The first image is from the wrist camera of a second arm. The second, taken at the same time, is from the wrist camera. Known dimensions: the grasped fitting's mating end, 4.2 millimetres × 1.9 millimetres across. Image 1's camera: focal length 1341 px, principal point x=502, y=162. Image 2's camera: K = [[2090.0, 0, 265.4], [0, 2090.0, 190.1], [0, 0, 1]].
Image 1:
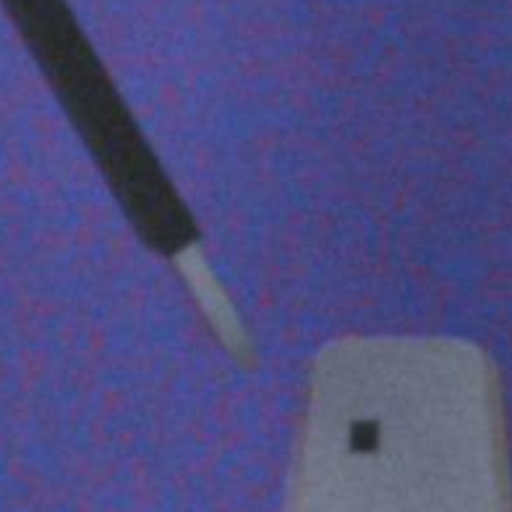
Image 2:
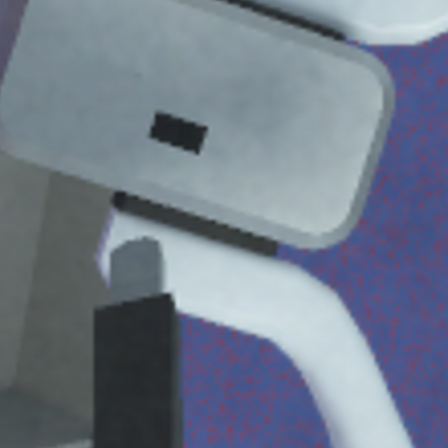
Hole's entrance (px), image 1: x=364, y=435
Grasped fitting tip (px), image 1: x=244, y=364
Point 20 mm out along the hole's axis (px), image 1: x=363, y=223
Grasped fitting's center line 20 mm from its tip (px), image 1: x=125, y=161
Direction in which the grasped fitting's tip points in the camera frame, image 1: [0.38, 0.84, 0.40]
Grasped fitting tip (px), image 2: x=137, y=242
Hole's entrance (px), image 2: x=178, y=132
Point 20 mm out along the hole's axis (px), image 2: x=221, y=138
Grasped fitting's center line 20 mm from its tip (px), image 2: x=137, y=367
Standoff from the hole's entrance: 6 mm
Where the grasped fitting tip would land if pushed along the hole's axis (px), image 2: x=126, y=237
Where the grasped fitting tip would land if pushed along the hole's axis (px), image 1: x=247, y=426
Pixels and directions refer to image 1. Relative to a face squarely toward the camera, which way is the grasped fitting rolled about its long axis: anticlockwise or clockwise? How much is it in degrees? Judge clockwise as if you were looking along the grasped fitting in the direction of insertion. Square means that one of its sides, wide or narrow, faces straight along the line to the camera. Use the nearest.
12° anticlockwise
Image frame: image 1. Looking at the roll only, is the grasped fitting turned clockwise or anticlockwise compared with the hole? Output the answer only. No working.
Anticlockwise
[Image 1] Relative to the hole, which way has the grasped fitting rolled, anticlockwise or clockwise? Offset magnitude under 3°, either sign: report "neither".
Anticlockwise
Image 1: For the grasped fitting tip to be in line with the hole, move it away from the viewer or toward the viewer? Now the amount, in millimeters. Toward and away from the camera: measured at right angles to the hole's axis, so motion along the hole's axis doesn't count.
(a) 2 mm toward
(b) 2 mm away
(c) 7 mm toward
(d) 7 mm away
a
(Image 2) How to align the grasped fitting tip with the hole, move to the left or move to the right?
Right
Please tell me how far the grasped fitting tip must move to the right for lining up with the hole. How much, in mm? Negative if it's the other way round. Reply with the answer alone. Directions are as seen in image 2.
5
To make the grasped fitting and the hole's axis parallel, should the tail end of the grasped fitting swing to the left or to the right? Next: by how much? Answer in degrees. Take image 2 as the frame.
8° right
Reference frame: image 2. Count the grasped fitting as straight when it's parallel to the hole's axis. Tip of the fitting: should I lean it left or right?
Left.
